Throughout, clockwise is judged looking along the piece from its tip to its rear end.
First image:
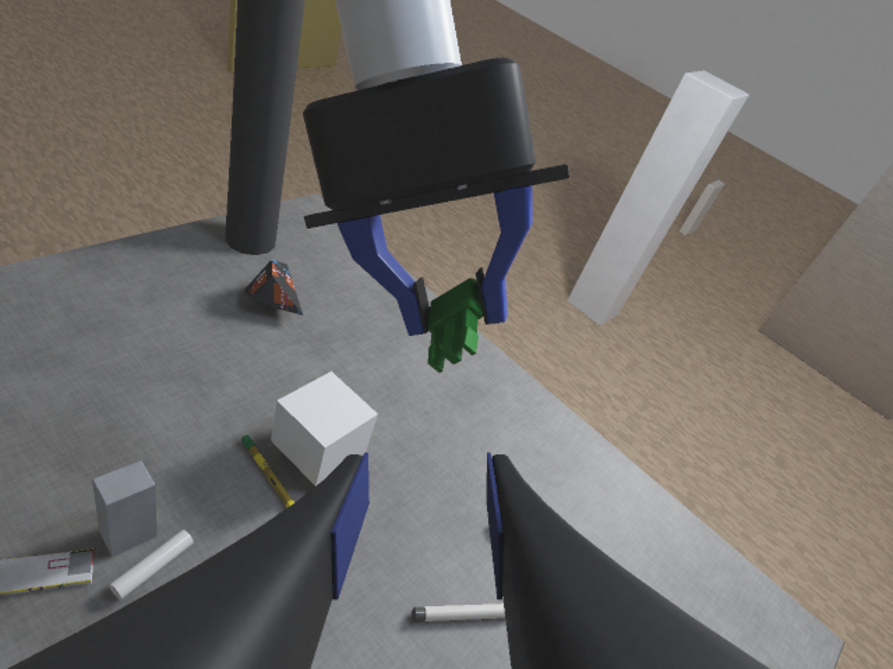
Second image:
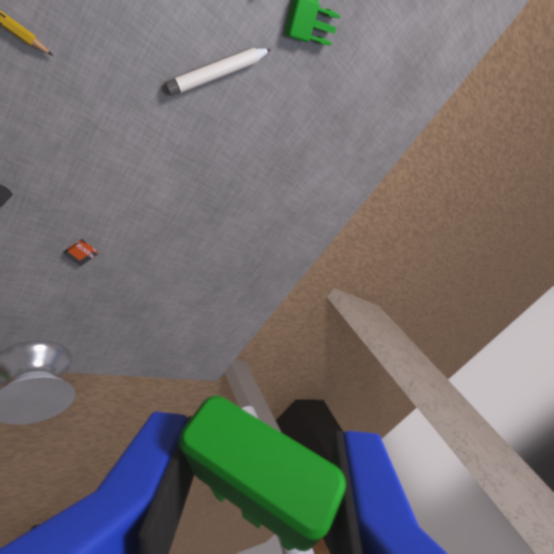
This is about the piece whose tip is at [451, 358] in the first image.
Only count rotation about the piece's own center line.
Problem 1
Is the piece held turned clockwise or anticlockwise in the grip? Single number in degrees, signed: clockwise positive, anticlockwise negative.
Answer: -25
